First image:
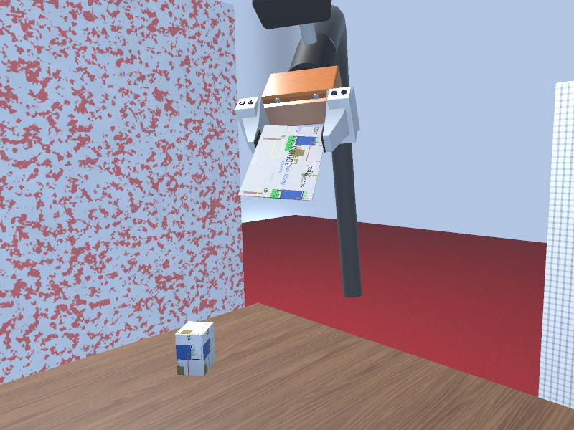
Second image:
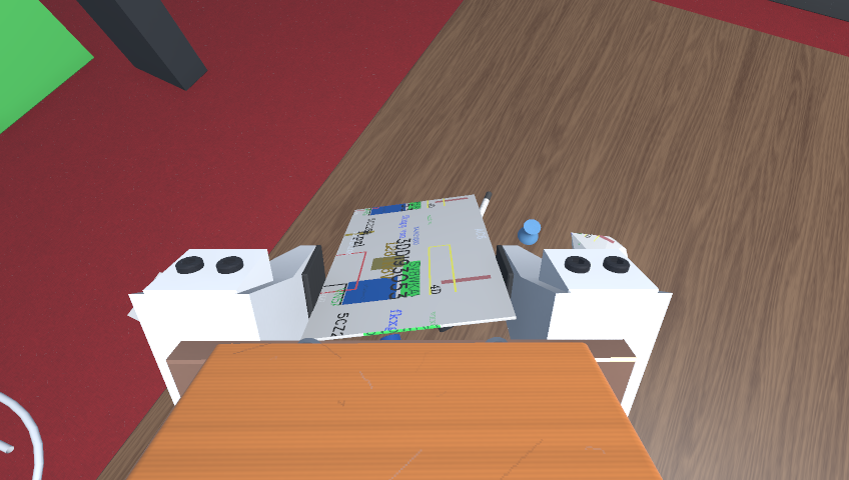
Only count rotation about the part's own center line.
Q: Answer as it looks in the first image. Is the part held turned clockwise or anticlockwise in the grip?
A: Clockwise
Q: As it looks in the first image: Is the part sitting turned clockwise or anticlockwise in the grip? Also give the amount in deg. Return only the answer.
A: Clockwise, 8°
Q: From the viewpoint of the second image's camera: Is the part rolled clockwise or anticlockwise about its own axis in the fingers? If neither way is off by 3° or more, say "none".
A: Anticlockwise
